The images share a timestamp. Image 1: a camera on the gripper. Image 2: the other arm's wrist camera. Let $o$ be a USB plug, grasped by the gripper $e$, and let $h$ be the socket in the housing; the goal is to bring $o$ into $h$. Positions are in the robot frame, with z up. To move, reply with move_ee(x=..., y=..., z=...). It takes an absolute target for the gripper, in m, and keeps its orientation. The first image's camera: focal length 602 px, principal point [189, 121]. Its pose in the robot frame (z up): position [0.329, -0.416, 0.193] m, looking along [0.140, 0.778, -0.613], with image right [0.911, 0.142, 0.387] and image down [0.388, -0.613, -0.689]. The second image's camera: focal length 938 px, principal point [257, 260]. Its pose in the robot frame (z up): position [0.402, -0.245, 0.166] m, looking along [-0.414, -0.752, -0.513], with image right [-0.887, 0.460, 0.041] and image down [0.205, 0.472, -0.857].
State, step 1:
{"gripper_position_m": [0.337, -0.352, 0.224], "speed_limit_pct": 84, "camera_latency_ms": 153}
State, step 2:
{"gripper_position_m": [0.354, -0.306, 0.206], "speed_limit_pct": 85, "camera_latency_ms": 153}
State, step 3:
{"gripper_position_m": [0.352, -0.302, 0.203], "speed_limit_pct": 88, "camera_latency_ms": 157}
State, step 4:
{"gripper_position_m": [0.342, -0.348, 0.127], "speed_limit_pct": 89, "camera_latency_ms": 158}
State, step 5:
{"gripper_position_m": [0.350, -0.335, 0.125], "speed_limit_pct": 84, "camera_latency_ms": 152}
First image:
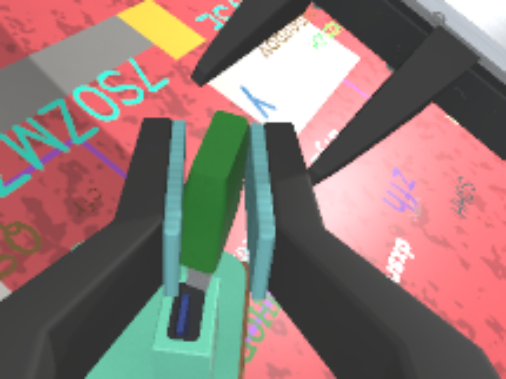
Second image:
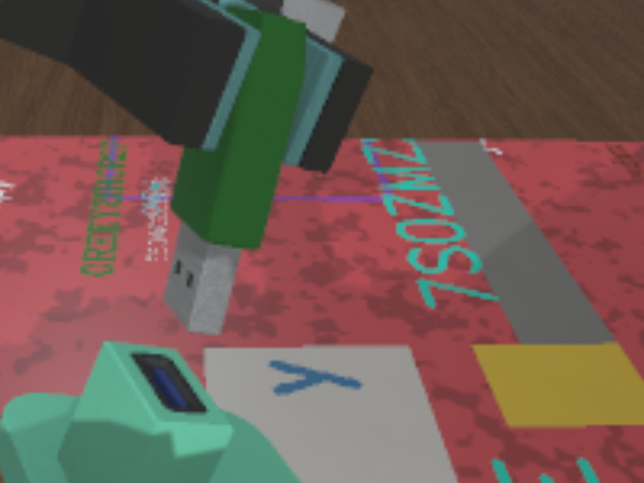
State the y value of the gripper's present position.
-0.335

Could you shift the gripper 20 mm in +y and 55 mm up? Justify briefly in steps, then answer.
Now at [0.350, -0.335, 0.125]
Move by [0.000, 0.020, 0.055]
x: 0.350 + 0.000 = 0.350
y: -0.335 + 0.020 = -0.315
z: 0.125 + 0.055 = 0.180
So: move_ee(x=0.350, y=-0.315, z=0.180)

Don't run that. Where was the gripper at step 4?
[0.342, -0.348, 0.127]

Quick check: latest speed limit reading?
84%
